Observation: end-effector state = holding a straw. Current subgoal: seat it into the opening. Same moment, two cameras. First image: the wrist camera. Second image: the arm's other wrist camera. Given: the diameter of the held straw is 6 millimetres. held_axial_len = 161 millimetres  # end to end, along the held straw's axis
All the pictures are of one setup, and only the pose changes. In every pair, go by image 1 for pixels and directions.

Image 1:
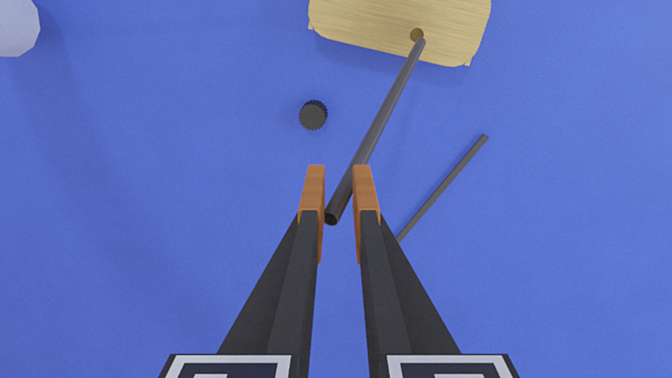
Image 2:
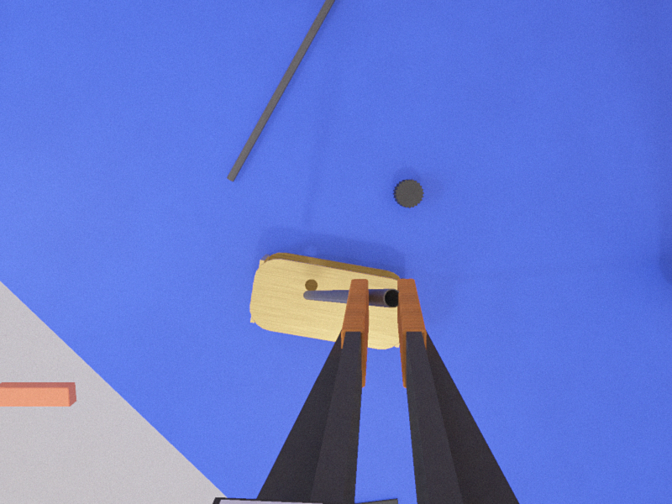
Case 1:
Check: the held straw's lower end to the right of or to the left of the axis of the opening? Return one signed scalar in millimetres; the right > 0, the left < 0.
1
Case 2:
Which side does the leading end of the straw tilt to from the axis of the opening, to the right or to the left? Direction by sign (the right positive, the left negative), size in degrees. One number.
13
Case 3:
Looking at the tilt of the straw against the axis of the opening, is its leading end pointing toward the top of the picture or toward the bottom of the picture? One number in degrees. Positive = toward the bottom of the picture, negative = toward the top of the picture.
-13
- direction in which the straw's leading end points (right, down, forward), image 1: [0.32, -0.59, 0.74]

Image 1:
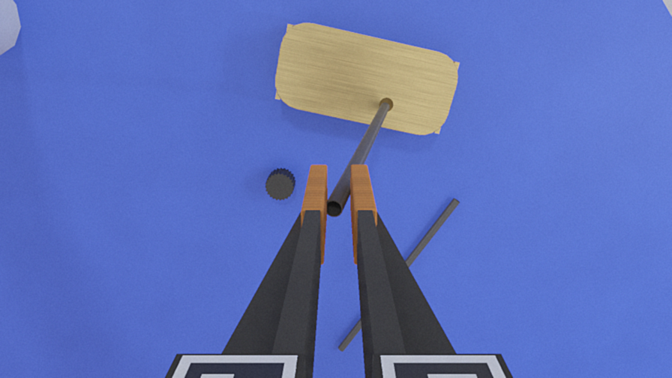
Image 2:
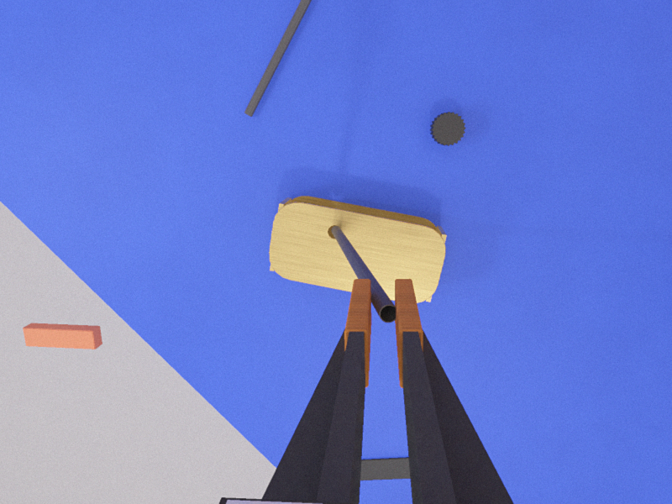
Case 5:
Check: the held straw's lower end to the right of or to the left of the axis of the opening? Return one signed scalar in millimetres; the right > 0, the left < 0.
-1
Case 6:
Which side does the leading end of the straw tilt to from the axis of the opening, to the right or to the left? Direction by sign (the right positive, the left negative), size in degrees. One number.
11
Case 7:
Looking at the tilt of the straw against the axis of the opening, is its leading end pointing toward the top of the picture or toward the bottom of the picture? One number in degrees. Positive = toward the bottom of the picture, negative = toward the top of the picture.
-3
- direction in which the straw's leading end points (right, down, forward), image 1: [0.19, -0.36, 0.91]

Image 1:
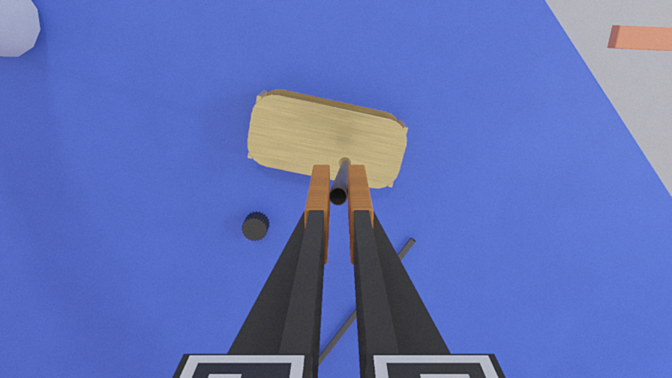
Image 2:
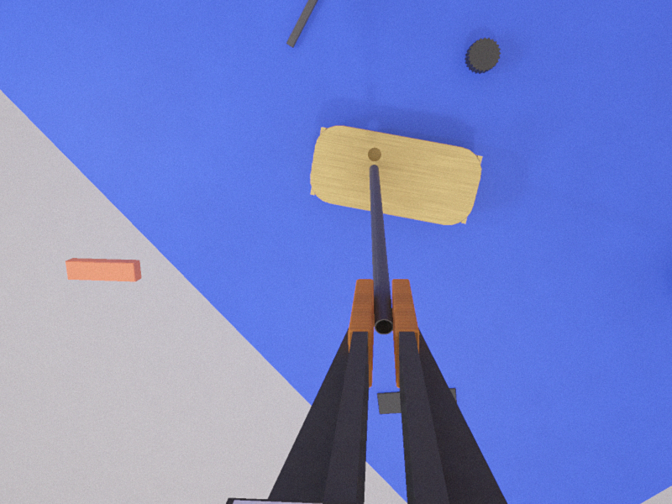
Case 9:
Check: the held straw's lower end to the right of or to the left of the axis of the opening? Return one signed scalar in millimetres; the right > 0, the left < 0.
0
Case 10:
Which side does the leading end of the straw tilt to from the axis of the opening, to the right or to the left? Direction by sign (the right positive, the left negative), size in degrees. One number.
1
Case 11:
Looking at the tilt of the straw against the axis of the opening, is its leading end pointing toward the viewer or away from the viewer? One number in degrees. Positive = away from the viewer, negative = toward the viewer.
13
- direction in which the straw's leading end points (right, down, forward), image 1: [0.03, -0.11, 0.99]

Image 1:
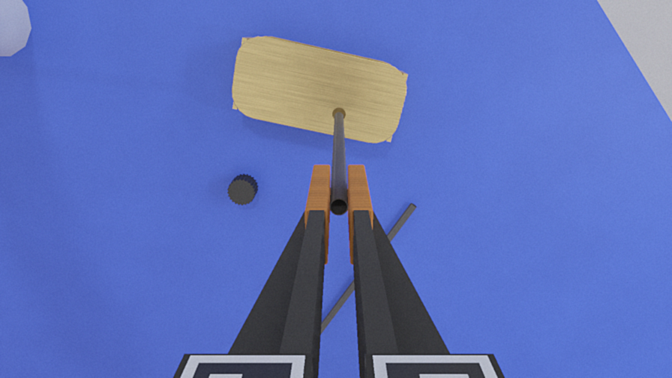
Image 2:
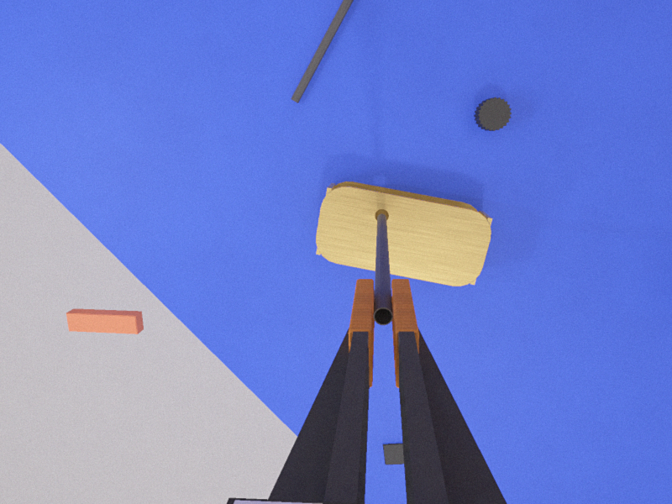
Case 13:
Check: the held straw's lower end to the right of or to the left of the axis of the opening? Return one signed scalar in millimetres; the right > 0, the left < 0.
0
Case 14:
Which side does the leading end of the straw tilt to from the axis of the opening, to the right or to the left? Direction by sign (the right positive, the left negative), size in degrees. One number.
0
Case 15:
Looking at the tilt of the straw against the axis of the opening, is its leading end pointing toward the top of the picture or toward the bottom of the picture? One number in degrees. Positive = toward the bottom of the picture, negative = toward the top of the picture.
0
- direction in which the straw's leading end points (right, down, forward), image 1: [0.00, -0.33, 0.95]

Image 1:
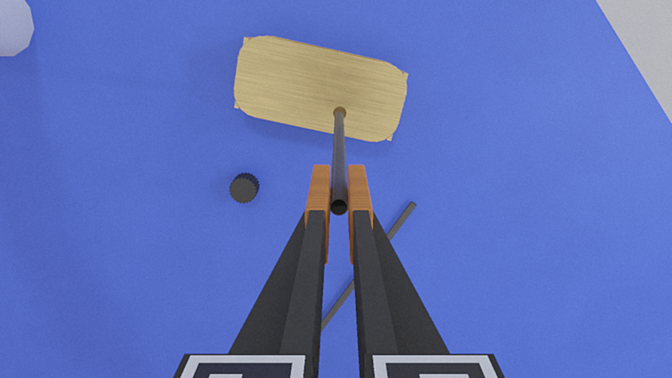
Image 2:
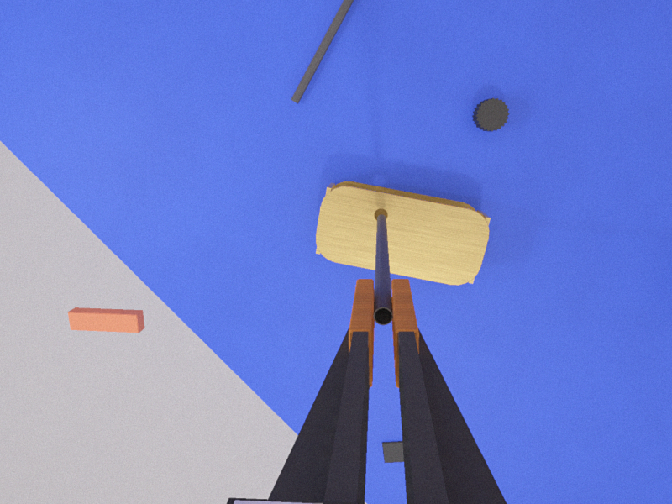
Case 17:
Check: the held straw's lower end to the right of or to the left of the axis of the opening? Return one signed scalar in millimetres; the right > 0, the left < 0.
0
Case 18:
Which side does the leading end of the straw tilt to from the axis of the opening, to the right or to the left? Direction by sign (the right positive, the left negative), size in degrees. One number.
0
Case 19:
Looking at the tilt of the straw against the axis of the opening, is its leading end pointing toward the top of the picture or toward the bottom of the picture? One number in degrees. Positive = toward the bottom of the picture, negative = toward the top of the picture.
0
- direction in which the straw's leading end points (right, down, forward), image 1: [0.00, -0.33, 0.94]

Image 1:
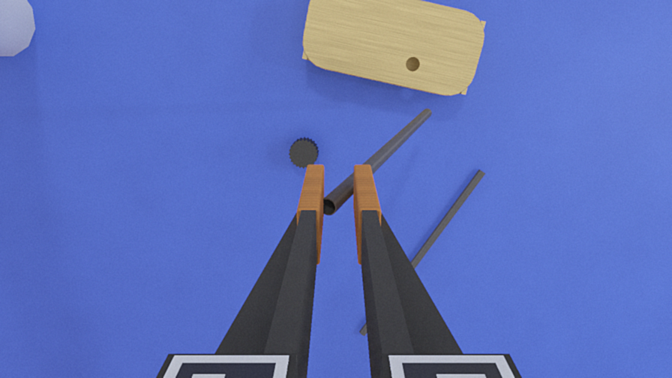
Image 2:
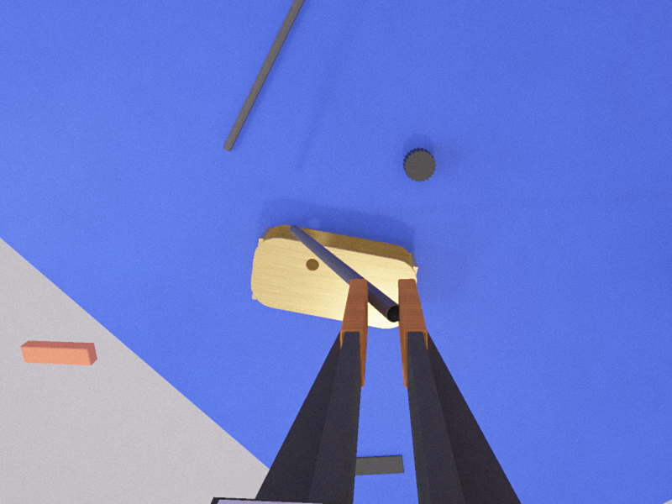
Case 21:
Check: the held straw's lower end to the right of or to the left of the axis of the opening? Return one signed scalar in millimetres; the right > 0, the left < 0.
8
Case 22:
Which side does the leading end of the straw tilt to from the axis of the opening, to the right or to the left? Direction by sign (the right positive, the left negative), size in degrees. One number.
21
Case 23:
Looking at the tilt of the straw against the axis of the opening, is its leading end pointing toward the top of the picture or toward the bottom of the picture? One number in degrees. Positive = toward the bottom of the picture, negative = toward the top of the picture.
-6
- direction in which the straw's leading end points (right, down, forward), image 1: [0.37, -0.33, 0.87]
